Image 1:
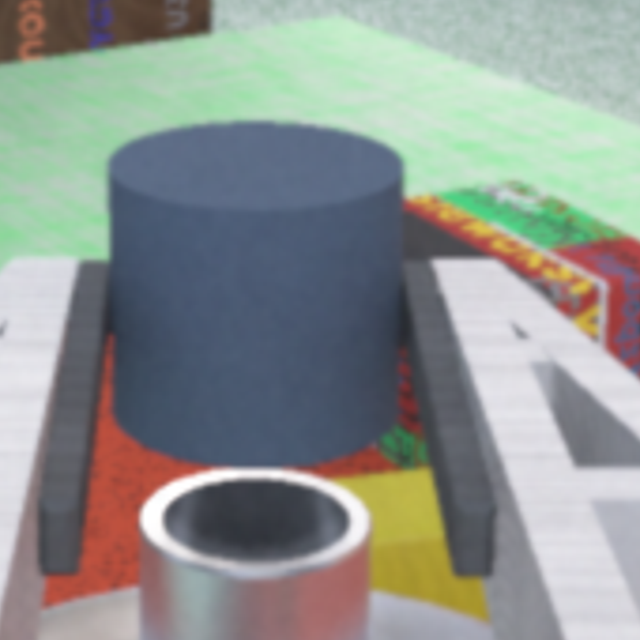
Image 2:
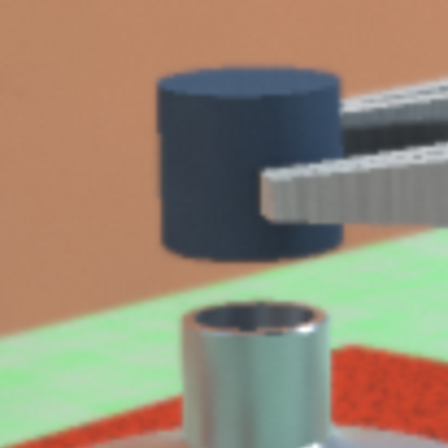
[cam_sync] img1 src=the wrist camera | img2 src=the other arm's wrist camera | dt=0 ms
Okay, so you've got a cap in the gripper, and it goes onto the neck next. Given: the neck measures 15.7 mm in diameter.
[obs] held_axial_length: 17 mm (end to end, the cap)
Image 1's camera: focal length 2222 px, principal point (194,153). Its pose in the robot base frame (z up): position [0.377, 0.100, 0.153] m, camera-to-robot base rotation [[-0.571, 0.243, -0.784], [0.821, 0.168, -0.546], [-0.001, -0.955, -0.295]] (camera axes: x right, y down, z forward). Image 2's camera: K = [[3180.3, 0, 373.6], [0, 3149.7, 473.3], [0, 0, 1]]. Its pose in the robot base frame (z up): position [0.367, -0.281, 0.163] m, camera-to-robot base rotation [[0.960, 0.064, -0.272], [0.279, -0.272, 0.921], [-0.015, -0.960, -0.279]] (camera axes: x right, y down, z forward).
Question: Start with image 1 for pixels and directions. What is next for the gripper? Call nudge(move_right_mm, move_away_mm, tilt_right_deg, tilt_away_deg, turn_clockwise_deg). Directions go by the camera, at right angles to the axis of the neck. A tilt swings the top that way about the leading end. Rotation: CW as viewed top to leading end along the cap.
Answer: nudge(0.1, 0.0, 0, 0, 0)

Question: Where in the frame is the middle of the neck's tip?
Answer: (255,517)

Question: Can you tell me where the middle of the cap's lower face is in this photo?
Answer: (254,410)

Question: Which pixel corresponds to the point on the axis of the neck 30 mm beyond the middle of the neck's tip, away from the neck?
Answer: (258,86)

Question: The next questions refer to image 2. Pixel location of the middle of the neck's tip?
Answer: (254,316)

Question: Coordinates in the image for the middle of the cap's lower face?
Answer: (252,244)

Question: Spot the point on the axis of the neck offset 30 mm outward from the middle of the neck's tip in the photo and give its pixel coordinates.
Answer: (247,31)

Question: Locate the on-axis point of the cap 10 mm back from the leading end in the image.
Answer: (250,149)

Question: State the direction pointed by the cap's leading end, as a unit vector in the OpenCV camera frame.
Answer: [0.01, 0.96, 0.28]

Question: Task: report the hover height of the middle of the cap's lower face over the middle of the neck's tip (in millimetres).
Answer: 7.8 mm

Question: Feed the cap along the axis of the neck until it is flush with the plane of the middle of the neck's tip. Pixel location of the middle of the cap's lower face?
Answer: (254,316)

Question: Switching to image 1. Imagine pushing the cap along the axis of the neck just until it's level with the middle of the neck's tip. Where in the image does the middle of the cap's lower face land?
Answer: (253,517)
